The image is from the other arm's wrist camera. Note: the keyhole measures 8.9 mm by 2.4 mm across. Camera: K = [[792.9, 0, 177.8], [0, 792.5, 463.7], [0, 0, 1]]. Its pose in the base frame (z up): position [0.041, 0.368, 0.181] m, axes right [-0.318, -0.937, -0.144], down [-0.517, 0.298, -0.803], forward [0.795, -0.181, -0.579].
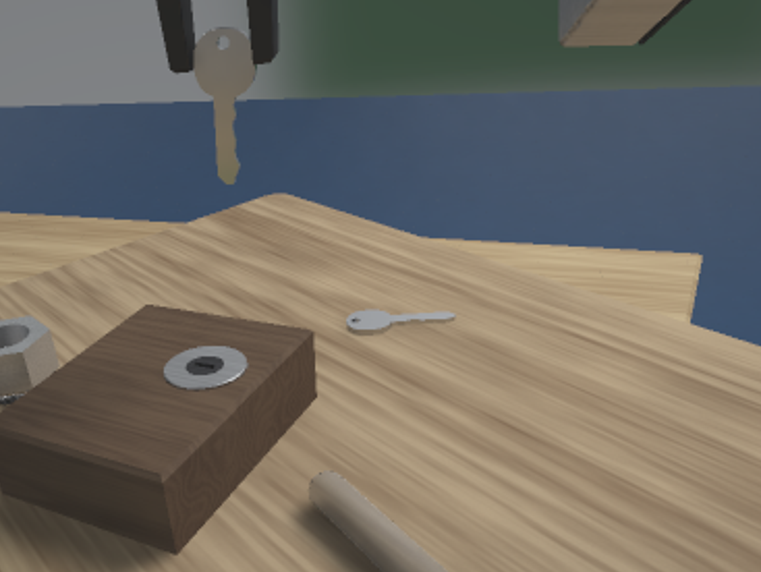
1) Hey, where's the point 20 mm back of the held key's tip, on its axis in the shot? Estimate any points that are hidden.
(227, 123)
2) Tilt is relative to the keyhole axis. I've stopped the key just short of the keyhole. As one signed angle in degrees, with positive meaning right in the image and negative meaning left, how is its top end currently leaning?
3.3°
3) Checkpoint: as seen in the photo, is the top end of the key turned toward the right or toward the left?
right
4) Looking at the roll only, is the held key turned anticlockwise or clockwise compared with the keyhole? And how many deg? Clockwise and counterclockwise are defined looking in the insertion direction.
Hard to tell from this view: somewhere between 5.0 deg anticlockwise and 45.0 deg anticlockwise. I'd look again from closer, or from another side.
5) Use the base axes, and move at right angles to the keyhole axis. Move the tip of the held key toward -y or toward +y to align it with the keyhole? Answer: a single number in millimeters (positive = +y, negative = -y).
+23.8
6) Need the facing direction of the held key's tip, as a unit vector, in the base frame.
[0.06, 0.04, -1.00]
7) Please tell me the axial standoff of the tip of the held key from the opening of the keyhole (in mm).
58.0
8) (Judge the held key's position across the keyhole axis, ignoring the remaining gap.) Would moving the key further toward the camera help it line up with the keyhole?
Yes
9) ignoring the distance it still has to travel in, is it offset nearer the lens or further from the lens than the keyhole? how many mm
further from the lens, 23.6 mm
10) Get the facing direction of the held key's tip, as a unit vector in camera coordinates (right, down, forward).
[0.09, 0.78, 0.61]
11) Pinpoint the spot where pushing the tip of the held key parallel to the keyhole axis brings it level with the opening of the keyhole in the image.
(246, 331)
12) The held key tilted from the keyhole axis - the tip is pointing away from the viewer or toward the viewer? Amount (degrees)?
2.3 deg away
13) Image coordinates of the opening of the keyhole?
(204, 365)
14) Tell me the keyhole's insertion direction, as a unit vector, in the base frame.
[0.00, 0.00, -1.00]
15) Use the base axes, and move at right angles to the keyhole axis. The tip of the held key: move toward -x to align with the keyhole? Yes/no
yes
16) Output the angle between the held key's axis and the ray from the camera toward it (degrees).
71.2
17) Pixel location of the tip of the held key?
(230, 183)
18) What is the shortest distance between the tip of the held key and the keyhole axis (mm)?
29.2
